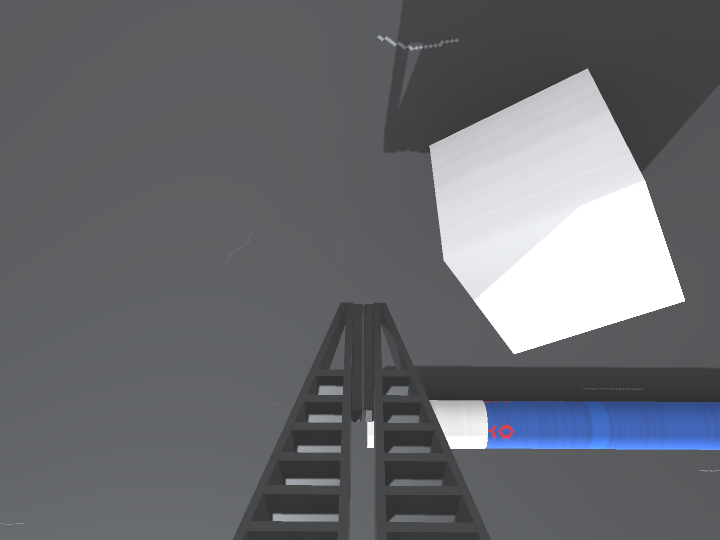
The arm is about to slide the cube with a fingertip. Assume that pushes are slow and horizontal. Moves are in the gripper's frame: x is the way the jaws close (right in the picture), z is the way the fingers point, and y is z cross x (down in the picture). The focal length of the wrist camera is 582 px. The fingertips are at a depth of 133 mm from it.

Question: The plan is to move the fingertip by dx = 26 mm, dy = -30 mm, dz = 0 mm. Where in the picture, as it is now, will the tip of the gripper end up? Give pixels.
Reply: (498, 214)

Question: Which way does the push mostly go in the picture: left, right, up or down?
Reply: right

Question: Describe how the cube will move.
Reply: It slides, and turns clockwise by about 35° (seen from above).

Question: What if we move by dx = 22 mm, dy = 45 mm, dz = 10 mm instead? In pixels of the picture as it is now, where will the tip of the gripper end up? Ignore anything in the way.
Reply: (437, 380)

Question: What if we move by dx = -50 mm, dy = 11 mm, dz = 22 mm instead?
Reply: (177, 270)

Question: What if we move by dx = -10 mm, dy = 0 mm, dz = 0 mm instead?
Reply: (320, 310)
